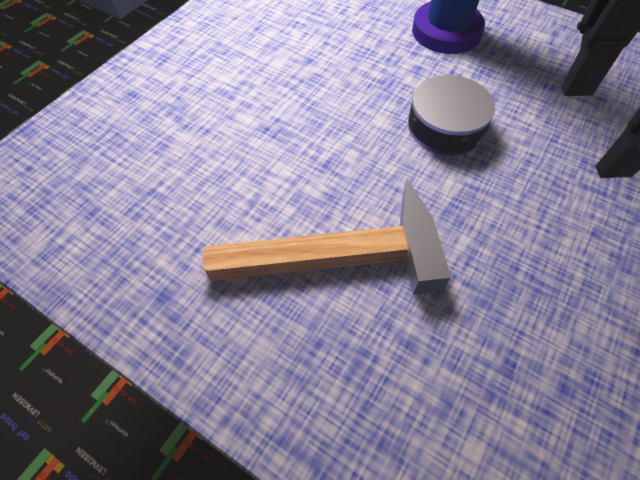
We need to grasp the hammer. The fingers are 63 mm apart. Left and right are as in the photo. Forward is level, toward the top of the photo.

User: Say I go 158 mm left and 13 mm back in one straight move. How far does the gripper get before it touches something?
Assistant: All the way
